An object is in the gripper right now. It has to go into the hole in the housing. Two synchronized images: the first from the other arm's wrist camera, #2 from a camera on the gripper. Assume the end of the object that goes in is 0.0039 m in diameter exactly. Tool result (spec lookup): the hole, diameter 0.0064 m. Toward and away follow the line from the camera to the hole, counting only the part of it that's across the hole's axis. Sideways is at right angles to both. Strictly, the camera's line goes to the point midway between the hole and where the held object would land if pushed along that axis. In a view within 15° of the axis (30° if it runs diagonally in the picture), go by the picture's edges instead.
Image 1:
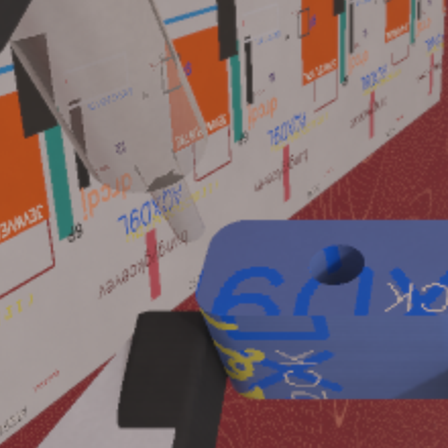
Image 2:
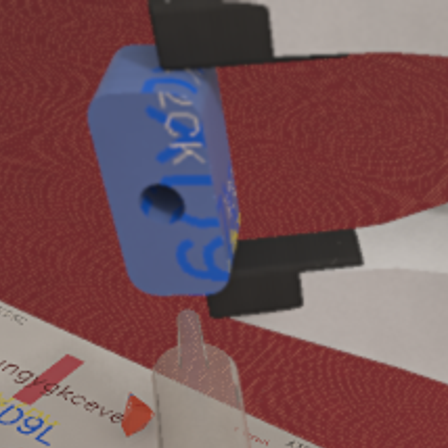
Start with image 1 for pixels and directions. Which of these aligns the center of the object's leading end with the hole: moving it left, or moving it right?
Right
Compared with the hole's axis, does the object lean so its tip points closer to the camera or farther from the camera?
Farther
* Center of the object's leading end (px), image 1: (189, 229)
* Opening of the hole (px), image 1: (336, 264)
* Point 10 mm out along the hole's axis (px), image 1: (321, 201)
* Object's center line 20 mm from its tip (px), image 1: (128, 109)
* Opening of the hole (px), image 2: (162, 204)
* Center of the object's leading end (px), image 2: (188, 318)
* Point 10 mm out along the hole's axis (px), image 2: (150, 241)
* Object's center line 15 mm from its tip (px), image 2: (195, 376)
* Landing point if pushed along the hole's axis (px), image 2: (195, 288)
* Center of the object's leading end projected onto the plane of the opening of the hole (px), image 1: (209, 278)
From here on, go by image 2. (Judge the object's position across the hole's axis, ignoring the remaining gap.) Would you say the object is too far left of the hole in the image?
No
